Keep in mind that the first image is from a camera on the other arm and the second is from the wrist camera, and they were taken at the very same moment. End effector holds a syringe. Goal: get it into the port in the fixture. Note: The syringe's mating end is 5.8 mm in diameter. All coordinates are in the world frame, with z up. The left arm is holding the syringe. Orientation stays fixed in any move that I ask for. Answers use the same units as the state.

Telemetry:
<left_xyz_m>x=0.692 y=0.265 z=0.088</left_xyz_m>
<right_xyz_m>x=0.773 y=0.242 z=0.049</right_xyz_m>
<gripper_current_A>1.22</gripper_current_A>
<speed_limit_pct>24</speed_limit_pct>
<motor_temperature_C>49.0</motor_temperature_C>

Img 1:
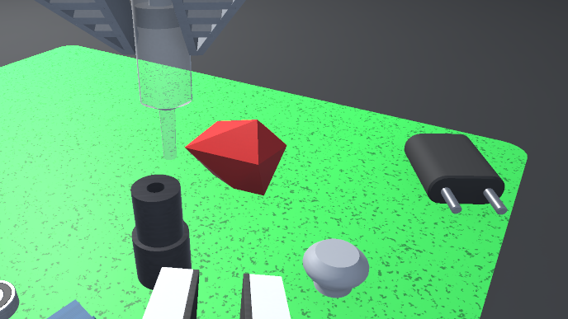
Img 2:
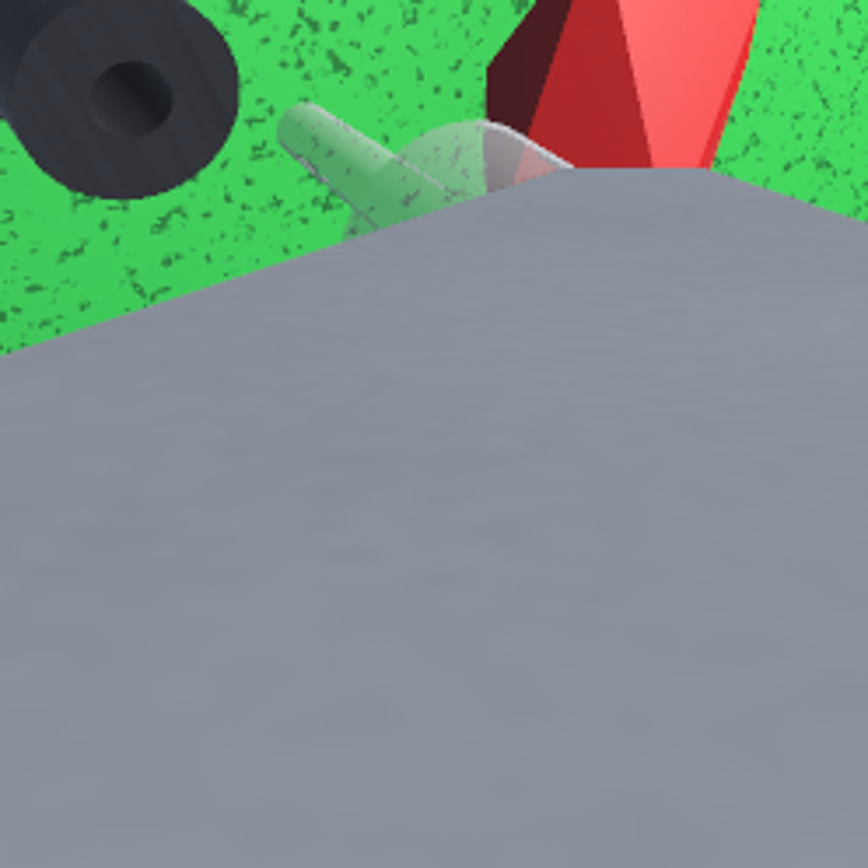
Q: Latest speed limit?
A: 24%

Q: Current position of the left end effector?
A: x=0.692 y=0.265 z=0.088

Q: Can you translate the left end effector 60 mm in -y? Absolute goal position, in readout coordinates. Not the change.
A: x=0.692 y=0.205 z=0.088
